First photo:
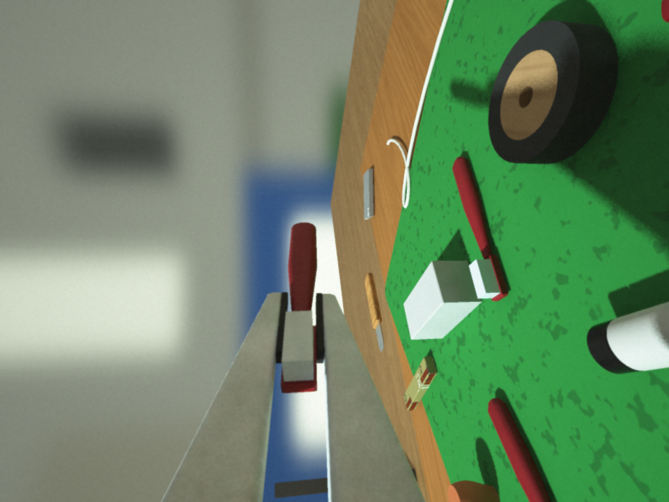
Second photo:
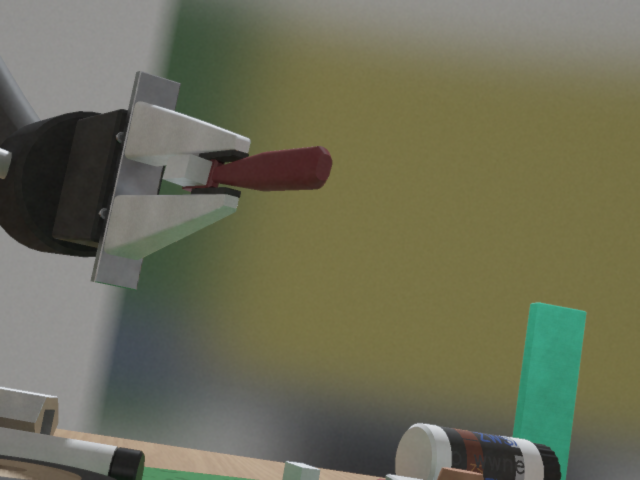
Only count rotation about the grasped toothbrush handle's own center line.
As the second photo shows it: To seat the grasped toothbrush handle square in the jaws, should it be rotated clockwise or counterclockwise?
Counterclockwise

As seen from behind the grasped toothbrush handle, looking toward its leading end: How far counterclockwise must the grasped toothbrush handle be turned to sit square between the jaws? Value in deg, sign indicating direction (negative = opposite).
-4

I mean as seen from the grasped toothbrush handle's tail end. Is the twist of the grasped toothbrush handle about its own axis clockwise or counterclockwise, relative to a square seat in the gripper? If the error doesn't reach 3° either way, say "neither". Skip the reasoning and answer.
Counterclockwise

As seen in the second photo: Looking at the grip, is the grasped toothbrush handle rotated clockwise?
Yes
